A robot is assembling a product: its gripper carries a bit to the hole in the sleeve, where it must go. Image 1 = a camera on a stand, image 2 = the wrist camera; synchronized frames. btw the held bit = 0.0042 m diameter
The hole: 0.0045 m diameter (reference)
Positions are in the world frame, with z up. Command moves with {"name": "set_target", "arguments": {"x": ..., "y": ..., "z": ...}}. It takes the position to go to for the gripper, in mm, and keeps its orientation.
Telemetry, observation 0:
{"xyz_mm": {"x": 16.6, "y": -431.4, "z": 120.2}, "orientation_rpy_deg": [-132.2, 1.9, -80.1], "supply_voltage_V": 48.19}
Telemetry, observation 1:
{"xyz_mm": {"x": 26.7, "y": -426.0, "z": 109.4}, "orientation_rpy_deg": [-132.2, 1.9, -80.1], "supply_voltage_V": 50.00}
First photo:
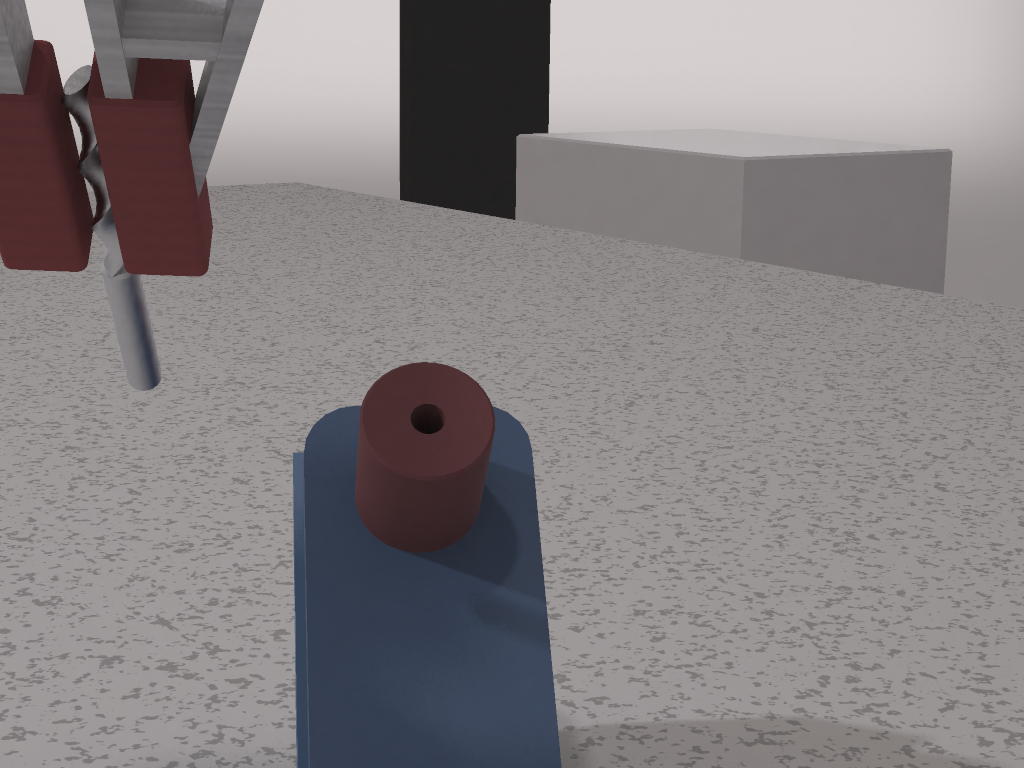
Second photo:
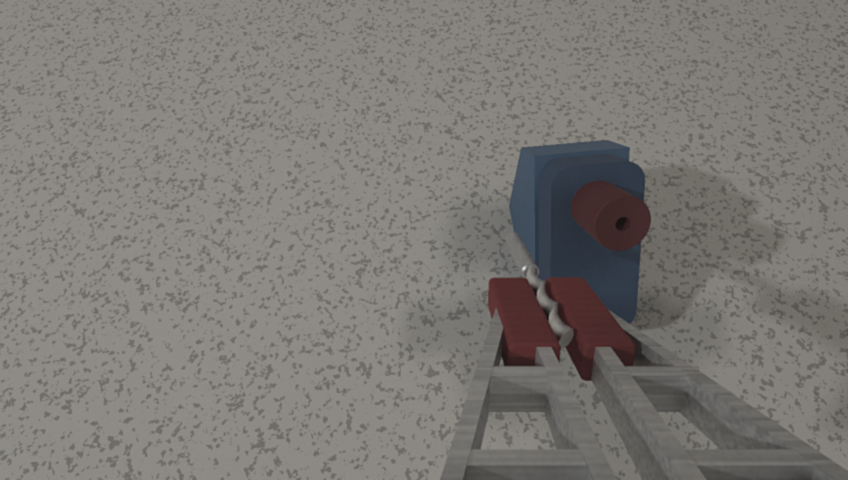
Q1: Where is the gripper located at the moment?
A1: {"x": 26.7, "y": -426.0, "z": 109.4}

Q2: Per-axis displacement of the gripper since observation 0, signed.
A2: {"x": 10.1, "y": 5.4, "z": -10.8}
